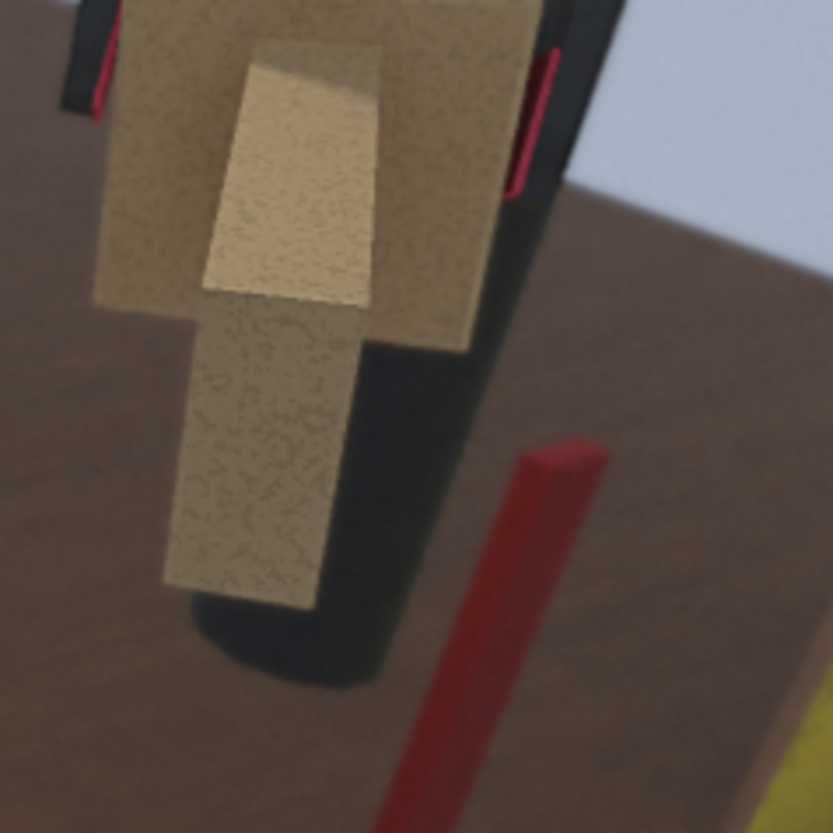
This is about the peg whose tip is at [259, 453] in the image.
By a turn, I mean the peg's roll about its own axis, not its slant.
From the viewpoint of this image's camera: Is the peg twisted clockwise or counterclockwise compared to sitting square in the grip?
counterclockwise

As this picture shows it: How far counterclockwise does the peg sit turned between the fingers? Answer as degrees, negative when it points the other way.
+8

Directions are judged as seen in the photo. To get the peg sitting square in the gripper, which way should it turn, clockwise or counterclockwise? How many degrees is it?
clockwise, 8°

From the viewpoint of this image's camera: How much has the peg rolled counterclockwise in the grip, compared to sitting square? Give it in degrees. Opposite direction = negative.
+8
